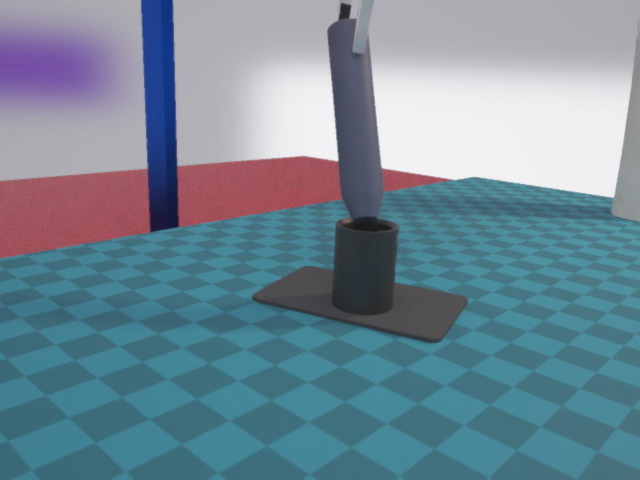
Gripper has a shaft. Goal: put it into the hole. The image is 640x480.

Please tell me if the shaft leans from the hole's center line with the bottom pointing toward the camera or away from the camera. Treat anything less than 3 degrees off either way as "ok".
toward

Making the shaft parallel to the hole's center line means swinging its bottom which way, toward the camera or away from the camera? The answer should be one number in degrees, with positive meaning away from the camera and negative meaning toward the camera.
27

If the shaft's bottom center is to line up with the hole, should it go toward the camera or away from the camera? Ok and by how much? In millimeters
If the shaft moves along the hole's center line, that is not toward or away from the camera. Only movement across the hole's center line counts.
Can't tell exactly from this view: probably between 2 mm away and 13 mm away. A closer look or another angle would help.

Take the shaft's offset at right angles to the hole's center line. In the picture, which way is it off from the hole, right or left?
left
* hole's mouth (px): (367, 224)
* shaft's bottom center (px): (364, 219)
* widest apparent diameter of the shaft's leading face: 25 px
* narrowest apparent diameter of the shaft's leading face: 6 px
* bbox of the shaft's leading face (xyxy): [352, 216, 377, 222]
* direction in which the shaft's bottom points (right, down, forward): [0.07, 0.97, -0.21]
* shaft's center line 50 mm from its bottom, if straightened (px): (370, 130)
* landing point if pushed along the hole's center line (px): (364, 225)
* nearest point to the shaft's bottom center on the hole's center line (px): (367, 218)
